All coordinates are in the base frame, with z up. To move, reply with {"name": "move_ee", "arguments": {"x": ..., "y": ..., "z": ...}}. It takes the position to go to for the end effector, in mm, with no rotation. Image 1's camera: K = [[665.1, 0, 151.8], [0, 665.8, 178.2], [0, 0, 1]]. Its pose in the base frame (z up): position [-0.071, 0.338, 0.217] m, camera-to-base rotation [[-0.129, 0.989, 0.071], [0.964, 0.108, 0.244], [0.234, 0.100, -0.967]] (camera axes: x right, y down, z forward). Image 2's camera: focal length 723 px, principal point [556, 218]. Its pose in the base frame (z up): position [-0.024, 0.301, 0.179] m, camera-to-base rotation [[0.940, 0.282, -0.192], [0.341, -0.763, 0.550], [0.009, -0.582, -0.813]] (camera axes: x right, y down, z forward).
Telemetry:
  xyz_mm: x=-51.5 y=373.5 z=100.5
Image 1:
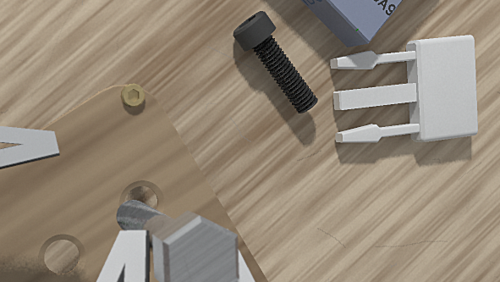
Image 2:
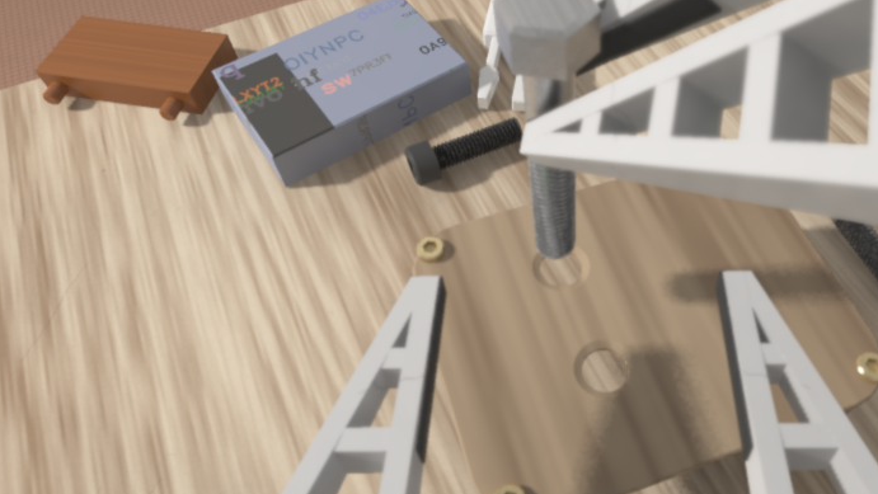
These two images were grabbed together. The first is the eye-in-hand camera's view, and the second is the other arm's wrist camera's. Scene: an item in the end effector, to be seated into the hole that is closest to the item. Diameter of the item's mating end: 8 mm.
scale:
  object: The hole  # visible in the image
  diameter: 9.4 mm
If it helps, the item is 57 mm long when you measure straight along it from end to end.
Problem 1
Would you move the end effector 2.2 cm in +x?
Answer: {"name": "move_ee", "arguments": {"x": -29.5, "y": 373.5, "z": 100.5}}
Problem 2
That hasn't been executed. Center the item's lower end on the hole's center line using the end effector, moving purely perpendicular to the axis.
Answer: {"name": "move_ee", "arguments": {"x": -52.4, "y": 380.2, "z": 100.5}}
